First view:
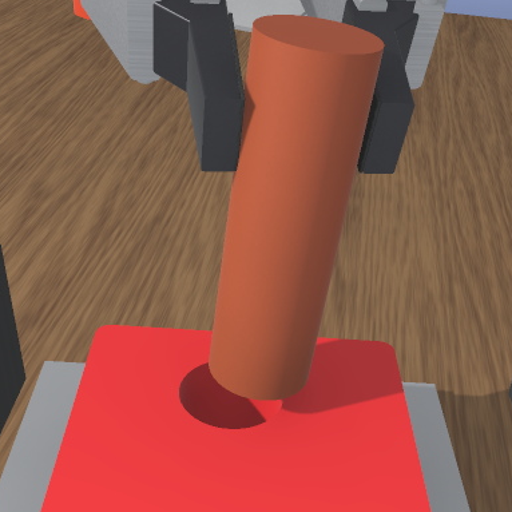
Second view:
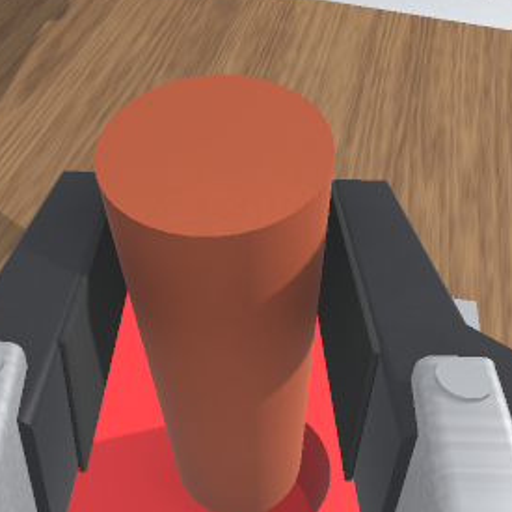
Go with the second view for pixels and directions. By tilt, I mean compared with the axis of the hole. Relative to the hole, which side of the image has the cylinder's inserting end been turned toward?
Right
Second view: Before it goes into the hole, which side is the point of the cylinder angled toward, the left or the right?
It's angled toward the right.
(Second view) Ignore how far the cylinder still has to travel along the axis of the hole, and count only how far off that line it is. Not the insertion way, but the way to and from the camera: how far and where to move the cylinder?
2 mm farther from the camera
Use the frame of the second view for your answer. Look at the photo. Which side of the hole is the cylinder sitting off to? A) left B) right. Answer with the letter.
A
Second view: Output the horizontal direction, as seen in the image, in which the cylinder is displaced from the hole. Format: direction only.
left
